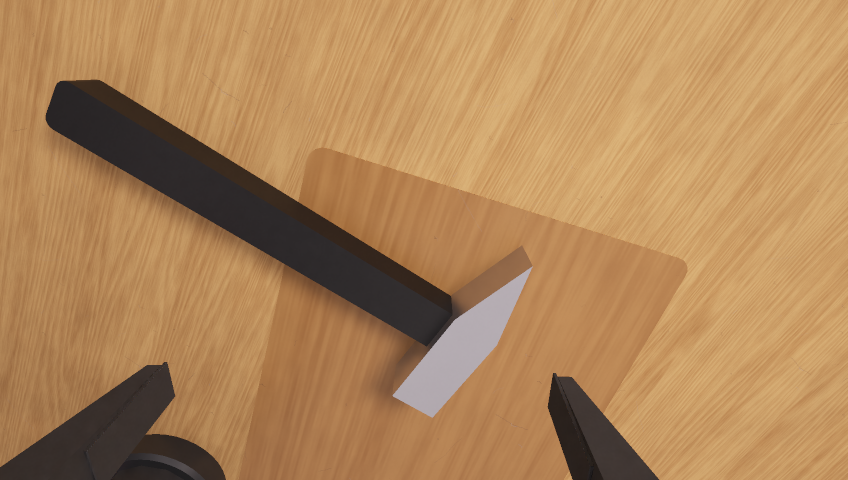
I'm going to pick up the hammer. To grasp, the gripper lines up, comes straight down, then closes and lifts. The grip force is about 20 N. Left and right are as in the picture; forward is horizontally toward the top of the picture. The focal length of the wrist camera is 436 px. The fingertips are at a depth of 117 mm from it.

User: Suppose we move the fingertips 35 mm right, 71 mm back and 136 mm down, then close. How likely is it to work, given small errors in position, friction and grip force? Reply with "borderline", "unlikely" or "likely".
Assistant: borderline
